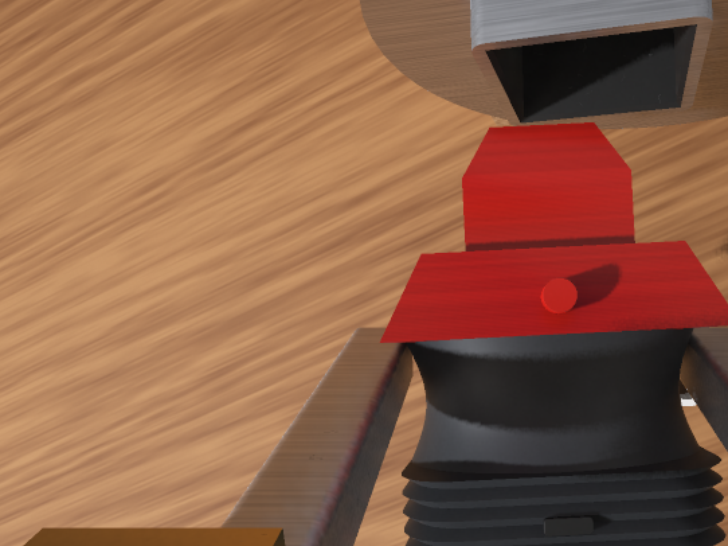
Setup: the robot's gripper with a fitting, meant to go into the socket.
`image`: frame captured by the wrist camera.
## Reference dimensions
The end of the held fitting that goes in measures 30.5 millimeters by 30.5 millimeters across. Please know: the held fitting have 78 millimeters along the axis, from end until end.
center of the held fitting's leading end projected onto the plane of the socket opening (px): [537, 89]

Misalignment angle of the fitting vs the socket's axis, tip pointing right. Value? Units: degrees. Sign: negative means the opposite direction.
-1
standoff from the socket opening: 10.8 mm

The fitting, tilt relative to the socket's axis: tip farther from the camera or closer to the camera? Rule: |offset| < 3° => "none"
none

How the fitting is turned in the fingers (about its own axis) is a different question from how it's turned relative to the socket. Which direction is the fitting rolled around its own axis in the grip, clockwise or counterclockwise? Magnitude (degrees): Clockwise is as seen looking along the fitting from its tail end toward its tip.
0°
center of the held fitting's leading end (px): [538, 141]
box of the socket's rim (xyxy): [491, 28, 690, 121]

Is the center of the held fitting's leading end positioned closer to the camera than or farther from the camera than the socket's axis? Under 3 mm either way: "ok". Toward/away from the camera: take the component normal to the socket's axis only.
ok

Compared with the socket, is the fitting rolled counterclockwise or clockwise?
clockwise

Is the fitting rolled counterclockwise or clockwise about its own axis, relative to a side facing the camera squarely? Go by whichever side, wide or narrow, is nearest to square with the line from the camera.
clockwise
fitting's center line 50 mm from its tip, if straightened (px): [545, 387]

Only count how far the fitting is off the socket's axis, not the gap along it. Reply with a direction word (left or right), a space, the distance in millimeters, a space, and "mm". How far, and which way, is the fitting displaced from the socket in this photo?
left 11.4 mm

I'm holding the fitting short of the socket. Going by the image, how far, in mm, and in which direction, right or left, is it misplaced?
11.4 mm, left
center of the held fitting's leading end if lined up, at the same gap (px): [595, 135]
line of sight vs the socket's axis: 67°
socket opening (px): [593, 82]
